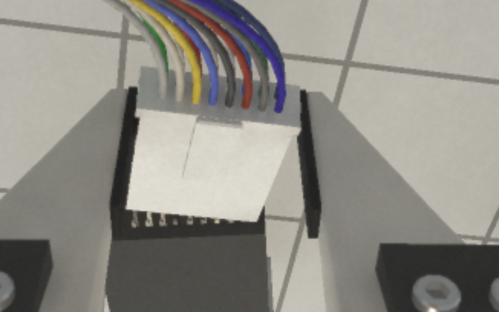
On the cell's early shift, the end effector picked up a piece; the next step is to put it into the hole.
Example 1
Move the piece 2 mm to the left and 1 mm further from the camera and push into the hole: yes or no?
No. Swing the piece's back end 11° to the left and 18° further from the camera, pivoting on its leading end. Then make that move, and guide it straight in.
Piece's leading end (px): (192, 198)
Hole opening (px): (181, 208)
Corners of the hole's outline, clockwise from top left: (119, 196), (246, 190), (247, 221), (114, 227)
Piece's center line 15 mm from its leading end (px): (205, 151)
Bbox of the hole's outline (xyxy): [114, 190, 247, 227]
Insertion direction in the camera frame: [0.04, 0.79, 0.61]
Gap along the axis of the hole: 4 mm
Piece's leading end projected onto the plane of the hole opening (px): (194, 212)
